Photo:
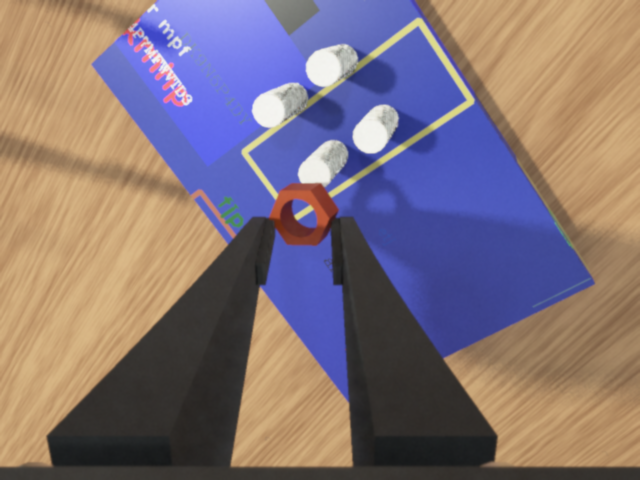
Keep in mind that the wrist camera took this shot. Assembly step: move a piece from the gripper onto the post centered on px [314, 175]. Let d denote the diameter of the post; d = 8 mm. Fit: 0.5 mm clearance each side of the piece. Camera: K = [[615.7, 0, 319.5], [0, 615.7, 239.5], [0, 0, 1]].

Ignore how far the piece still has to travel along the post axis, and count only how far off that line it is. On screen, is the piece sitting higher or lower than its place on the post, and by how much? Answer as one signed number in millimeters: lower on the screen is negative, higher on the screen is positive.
-7.0 mm

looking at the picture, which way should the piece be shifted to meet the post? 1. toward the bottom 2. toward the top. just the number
2

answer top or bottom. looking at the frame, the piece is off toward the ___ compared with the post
bottom

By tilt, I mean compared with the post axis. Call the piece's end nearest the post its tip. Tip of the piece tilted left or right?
Right

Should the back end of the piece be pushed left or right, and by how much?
Right, 8°
